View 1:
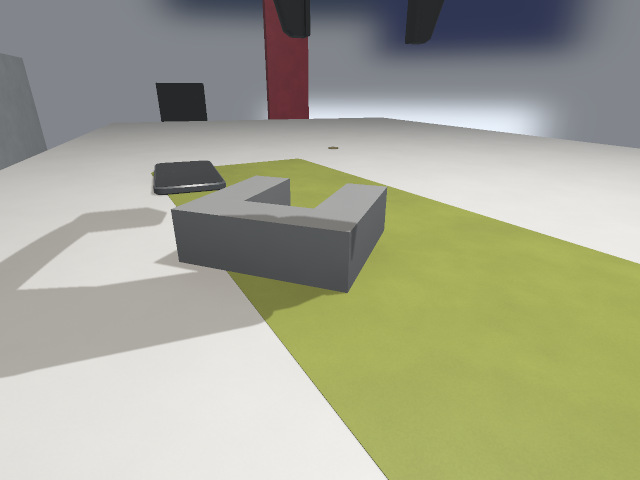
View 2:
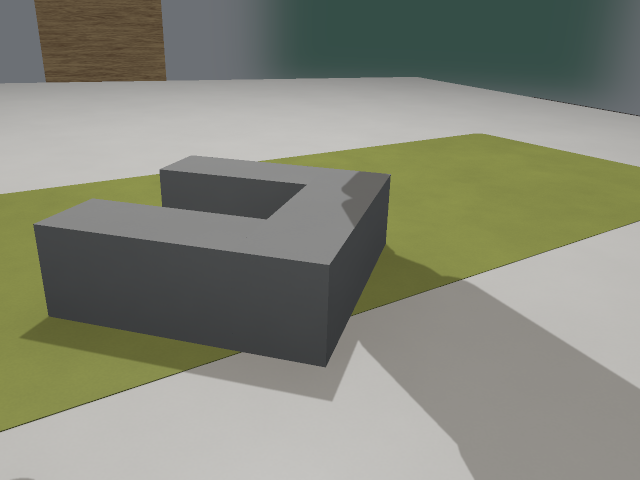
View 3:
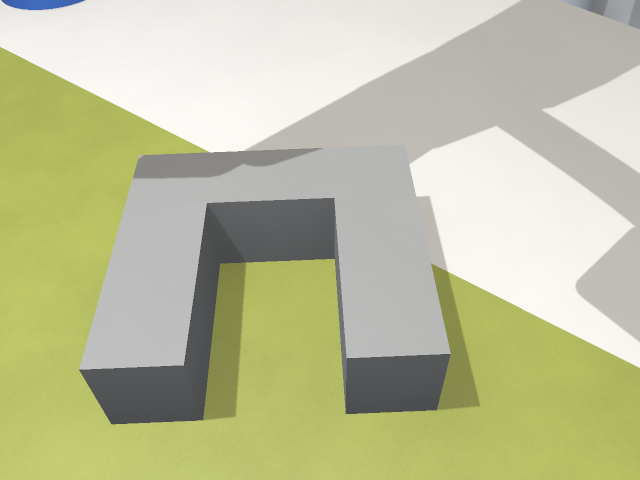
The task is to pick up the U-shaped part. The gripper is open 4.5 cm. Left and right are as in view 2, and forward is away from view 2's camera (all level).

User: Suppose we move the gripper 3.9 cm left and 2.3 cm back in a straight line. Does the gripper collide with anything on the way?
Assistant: No
